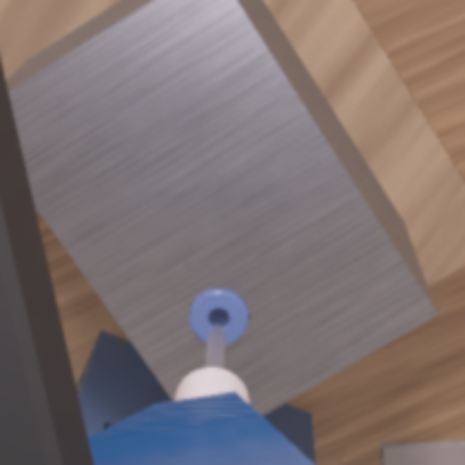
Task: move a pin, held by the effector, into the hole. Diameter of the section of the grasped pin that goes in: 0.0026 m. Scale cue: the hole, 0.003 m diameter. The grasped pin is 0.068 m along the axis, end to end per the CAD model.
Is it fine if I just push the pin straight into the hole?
Yes. It's lined up and straight, so push it straight in.
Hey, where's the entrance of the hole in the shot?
[218, 319]
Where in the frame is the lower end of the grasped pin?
[217, 324]
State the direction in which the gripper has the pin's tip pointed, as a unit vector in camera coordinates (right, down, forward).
[-0.01, -0.22, 0.98]
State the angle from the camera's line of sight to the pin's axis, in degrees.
24
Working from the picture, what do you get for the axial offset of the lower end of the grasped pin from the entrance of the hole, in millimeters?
2
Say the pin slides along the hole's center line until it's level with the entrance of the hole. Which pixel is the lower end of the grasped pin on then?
[218, 319]
